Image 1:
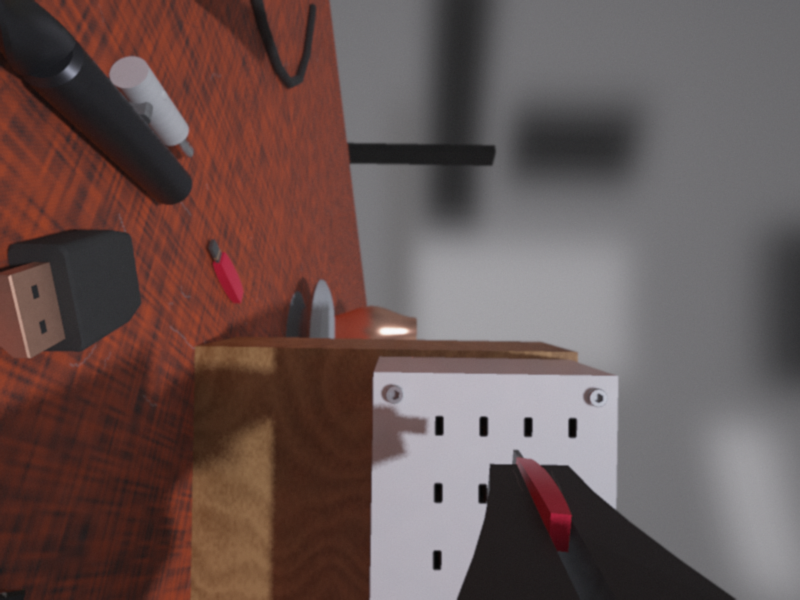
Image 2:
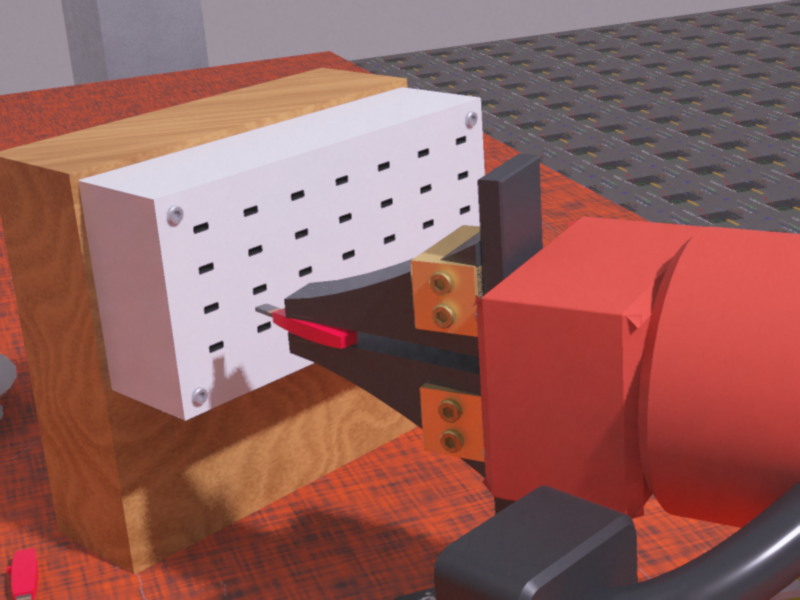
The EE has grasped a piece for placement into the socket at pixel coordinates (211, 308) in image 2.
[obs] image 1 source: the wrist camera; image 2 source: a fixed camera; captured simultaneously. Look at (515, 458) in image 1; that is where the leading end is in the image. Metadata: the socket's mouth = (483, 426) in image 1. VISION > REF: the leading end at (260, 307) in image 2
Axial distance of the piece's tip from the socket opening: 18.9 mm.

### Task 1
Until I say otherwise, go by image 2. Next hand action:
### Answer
Swing the piece's rear end 2° toward the top of the picture, pivoting on its leading end. Turn it 4° anticlockwise, as seen from its rear end. Shift the piece 4.2 mm toward the bottom of the picture. Then slide it straight in.
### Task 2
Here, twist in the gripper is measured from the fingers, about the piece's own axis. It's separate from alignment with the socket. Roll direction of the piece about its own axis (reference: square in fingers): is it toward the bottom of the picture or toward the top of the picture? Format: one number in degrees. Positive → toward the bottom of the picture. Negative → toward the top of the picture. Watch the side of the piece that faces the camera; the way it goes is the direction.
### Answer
-4
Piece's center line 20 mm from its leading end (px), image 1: (537, 495)
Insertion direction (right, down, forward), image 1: [0.00, 0.00, 1.00]
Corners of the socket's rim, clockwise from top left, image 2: (203, 307), (217, 302), (218, 308), (204, 314)
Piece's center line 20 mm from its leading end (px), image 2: (312, 326)
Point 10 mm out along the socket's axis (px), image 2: (234, 315)
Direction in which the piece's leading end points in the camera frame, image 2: [-0.72, -0.24, 0.65]
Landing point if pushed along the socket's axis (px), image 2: (215, 293)
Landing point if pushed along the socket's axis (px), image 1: (497, 434)
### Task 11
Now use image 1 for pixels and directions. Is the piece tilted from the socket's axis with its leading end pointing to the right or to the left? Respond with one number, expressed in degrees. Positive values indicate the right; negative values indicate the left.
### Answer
2
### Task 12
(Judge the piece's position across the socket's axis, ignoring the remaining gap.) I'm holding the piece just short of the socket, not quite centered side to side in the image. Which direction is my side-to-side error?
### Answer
Rightward.
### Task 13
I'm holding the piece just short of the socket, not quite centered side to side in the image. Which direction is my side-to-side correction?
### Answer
Leftward.
